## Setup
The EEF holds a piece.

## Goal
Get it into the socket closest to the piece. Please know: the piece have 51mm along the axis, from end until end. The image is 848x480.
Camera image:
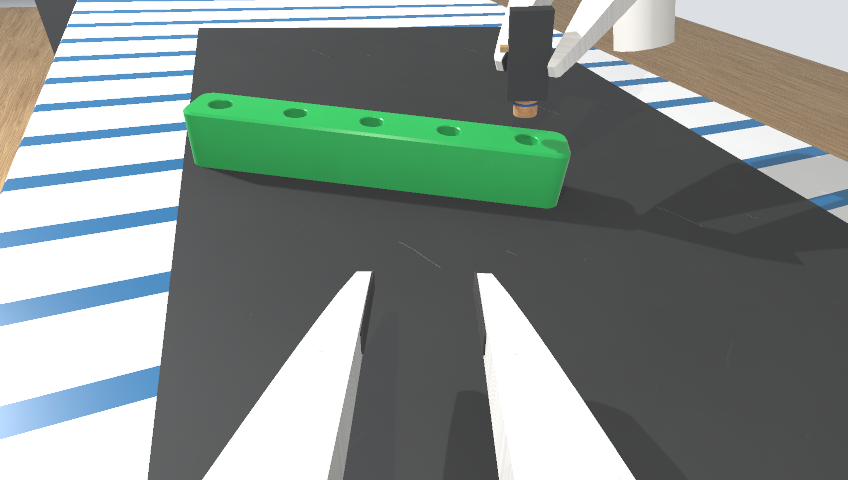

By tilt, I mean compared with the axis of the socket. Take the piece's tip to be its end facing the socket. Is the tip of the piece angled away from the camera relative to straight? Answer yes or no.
no

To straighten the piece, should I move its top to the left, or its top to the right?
Top to the right

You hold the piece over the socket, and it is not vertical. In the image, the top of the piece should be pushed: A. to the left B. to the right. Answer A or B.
B

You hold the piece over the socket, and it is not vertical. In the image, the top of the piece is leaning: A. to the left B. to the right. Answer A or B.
A

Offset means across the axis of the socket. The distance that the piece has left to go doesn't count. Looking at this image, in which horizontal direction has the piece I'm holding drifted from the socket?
To the left.
